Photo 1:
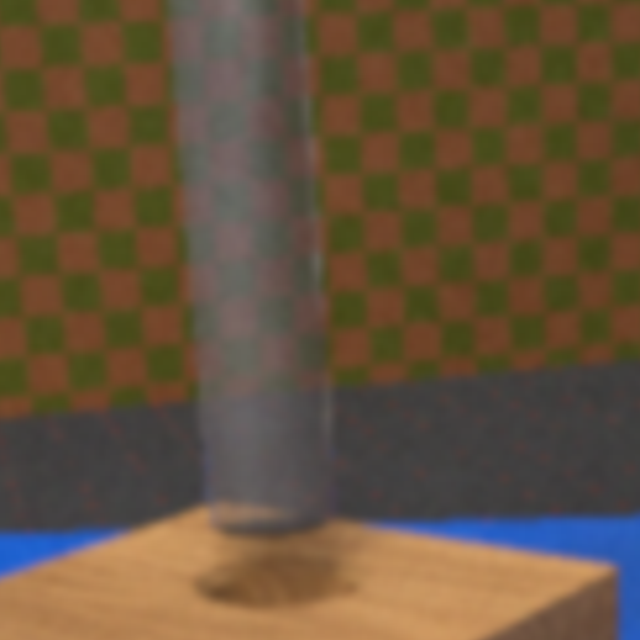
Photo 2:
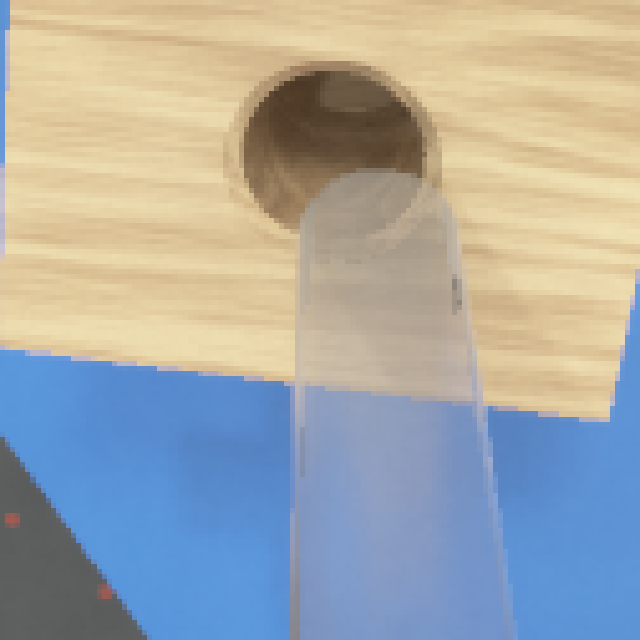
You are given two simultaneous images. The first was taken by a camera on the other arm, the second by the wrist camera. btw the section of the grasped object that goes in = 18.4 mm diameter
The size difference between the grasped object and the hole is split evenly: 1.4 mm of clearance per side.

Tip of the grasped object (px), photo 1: (273, 526)
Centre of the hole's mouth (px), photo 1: (281, 579)
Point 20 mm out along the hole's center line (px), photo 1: (274, 441)
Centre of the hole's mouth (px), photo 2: (332, 163)
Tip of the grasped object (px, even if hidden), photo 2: (378, 238)
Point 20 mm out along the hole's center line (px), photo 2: (319, 234)
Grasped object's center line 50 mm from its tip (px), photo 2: (393, 502)
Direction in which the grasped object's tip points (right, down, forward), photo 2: [-0.06, -0.57, 0.82]
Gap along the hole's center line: 5 mm
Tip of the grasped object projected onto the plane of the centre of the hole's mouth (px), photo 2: (380, 219)
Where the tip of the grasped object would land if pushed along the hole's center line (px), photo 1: (275, 562)
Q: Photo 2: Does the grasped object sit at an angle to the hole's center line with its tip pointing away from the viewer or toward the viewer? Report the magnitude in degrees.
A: Toward, 3°
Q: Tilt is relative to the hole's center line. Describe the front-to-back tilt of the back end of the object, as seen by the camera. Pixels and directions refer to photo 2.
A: Leaning away from the camera
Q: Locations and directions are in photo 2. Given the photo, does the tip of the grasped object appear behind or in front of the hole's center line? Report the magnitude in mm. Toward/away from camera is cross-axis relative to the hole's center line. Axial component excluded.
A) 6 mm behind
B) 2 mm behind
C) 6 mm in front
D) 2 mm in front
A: A
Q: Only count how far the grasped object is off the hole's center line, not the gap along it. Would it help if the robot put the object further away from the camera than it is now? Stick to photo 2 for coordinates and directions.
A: No
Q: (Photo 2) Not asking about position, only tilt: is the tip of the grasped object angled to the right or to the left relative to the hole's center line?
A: Left
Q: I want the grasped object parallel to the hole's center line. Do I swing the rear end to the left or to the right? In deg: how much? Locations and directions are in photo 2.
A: Left, 4°
